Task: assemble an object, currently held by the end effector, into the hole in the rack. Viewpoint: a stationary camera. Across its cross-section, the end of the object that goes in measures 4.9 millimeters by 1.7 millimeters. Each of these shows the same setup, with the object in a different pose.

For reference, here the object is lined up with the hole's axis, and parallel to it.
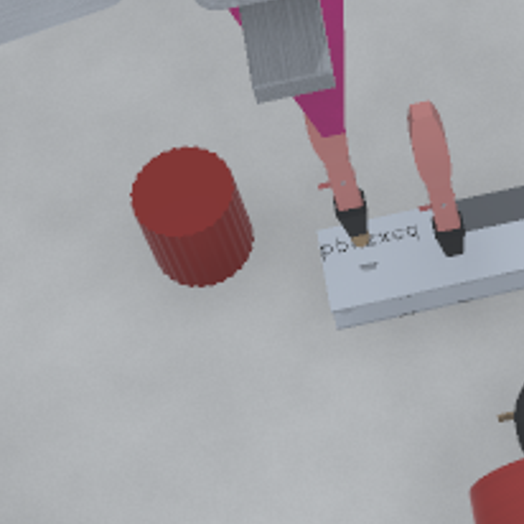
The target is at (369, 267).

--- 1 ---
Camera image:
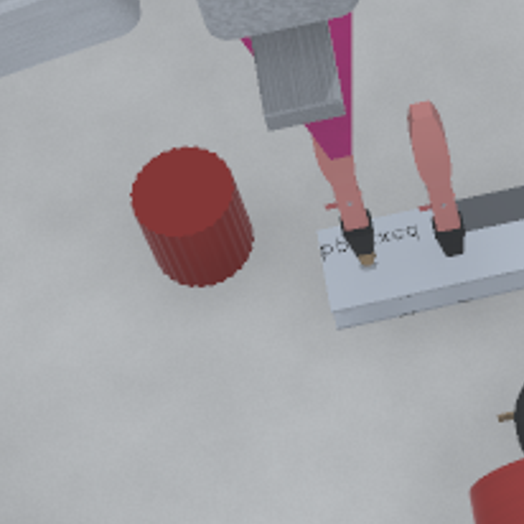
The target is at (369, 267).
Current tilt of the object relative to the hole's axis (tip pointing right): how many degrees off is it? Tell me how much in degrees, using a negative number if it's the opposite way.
0.0

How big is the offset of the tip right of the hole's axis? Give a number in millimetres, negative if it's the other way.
+0.1

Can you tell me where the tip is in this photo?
(368, 264)

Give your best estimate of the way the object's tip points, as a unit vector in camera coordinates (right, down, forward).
[0.05, 0.52, 0.85]

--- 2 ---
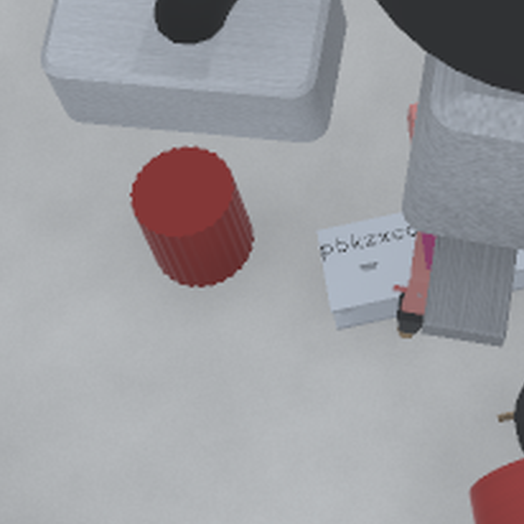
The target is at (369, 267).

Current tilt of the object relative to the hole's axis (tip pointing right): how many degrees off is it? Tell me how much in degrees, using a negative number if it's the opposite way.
-10.8

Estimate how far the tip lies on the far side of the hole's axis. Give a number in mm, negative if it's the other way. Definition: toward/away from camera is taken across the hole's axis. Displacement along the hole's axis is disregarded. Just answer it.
-26.6

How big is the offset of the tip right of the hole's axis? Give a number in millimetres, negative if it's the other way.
+3.7

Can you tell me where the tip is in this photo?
(404, 337)

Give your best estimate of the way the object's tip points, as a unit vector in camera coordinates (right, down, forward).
[-0.18, 0.42, 0.89]

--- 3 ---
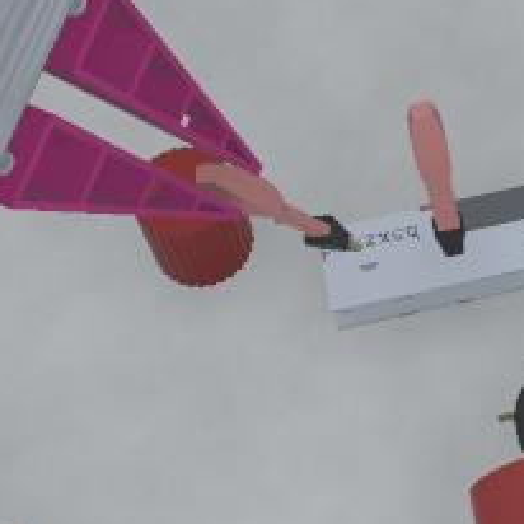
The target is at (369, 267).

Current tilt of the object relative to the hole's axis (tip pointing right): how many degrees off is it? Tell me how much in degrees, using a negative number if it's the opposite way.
+20.4

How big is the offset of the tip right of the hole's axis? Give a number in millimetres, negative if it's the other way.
-1.5

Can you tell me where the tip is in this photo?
(358, 249)

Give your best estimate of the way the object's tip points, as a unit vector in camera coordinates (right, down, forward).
[0.34, 0.28, 0.90]

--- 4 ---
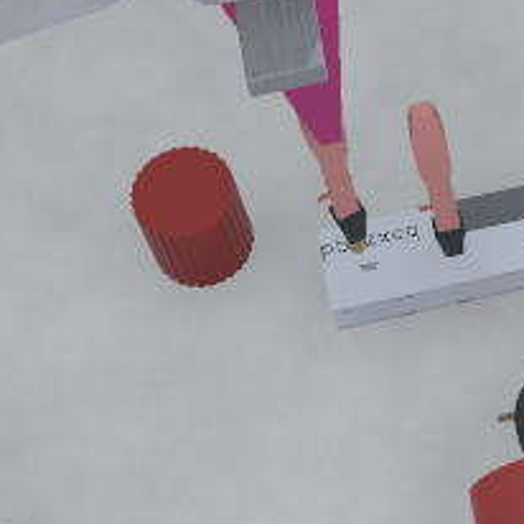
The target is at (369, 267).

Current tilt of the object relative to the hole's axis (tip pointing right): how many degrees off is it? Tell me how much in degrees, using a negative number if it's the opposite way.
0.0

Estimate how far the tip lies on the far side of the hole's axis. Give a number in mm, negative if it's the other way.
+2.3

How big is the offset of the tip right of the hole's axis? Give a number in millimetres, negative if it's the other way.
-1.1

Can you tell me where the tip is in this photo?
(360, 252)

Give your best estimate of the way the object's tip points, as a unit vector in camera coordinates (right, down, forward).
[0.06, 0.53, 0.85]

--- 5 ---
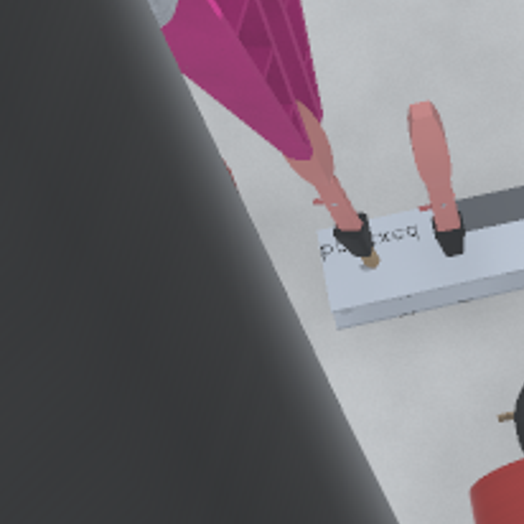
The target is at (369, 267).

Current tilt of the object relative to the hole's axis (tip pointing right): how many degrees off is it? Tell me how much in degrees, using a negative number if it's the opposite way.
+6.8

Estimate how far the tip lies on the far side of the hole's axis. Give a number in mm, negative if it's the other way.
-1.4

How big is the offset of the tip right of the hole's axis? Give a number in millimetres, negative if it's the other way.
+1.2

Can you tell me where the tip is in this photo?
(373, 266)

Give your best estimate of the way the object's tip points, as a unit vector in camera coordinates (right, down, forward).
[0.19, 0.53, 0.82]

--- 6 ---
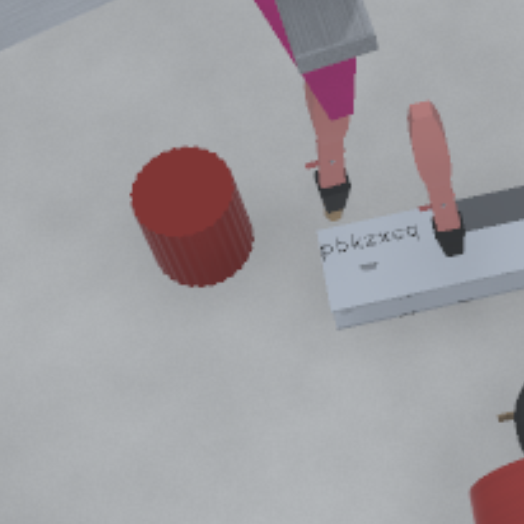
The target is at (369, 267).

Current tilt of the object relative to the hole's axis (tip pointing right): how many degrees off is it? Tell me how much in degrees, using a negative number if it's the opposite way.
-5.9

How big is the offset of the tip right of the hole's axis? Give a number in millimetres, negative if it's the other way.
-4.8

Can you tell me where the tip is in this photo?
(334, 219)

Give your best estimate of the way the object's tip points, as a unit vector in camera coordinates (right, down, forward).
[-0.07, 0.47, 0.88]

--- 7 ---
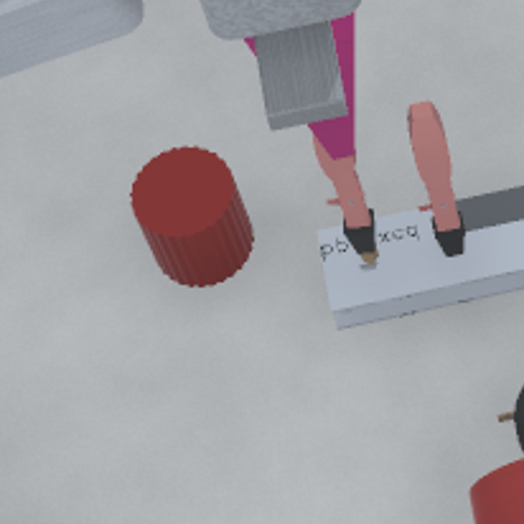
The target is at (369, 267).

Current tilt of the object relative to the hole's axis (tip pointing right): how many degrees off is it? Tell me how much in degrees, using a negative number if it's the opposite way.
0.0

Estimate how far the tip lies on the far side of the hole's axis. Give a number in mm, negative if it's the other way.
+0.9

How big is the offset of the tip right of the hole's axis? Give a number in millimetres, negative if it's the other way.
+0.8

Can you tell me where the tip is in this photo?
(370, 262)

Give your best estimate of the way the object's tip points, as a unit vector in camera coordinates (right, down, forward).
[0.05, 0.52, 0.85]
